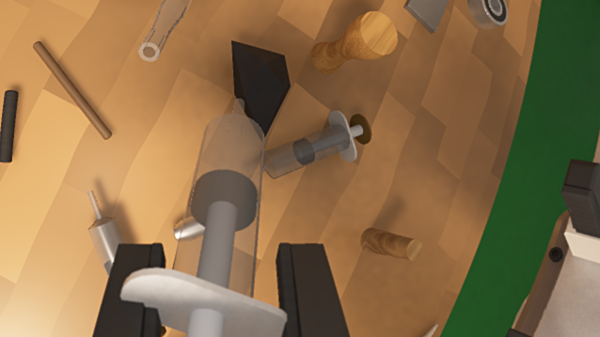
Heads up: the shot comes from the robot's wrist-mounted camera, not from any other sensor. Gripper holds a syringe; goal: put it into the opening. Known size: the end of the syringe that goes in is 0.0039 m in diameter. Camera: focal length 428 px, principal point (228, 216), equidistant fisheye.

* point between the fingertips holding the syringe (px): (220, 251)
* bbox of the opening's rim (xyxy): [142, 46, 155, 57]
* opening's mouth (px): (149, 52)

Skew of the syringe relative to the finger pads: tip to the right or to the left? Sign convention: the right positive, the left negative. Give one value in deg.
6.5
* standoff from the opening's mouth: 23.7 mm
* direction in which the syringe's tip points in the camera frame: [0.10, -0.74, 0.66]
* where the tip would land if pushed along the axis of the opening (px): (244, 66)
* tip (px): (239, 102)
